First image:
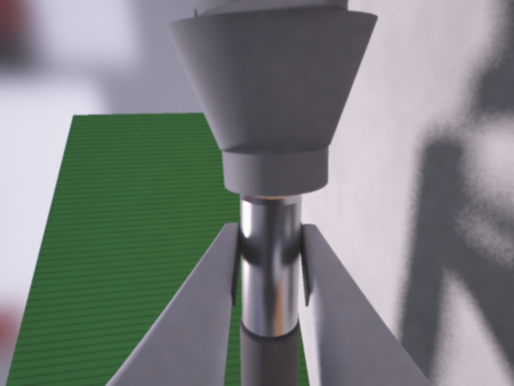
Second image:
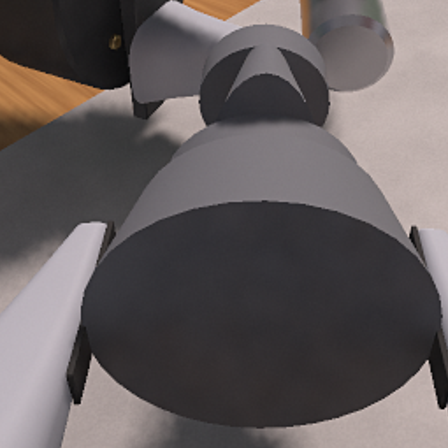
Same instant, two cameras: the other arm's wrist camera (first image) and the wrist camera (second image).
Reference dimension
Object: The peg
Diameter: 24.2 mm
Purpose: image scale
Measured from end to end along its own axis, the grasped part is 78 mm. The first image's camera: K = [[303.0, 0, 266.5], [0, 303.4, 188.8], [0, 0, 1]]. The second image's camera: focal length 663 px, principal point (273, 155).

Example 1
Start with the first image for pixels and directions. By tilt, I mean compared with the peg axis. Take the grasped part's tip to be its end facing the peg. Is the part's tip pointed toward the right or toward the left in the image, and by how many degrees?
Toward the right, 3°

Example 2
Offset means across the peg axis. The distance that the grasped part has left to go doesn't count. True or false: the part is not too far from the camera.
True

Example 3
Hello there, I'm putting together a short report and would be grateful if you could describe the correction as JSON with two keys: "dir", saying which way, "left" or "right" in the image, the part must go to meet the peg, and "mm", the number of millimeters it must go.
{"dir": "left", "mm": 1.7}

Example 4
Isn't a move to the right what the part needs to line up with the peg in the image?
No
